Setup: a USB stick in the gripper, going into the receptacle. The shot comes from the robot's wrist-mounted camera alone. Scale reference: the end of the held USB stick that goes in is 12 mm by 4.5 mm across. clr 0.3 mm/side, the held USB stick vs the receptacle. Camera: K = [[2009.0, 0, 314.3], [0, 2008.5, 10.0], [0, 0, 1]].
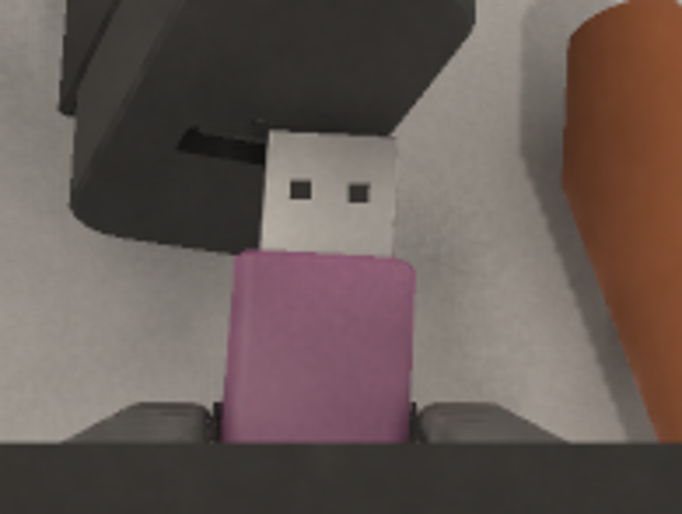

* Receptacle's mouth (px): (245, 149)
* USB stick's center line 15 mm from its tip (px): (323, 298)
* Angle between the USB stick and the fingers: 68°
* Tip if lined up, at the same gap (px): (244, 160)
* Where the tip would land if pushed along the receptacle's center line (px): (333, 128)
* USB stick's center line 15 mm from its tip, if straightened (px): (334, 288)
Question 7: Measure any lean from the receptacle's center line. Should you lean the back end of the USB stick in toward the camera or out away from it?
toward
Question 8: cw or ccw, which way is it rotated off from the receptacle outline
ccw
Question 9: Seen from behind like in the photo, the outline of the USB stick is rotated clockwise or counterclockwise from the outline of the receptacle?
counterclockwise
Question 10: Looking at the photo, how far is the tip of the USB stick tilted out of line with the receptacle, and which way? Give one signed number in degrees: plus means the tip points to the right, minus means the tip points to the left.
3°
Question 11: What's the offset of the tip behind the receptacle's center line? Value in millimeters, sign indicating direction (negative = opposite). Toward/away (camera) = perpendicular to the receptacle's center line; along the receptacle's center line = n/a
-4
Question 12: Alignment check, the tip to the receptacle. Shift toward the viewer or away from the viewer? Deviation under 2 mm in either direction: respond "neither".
Away
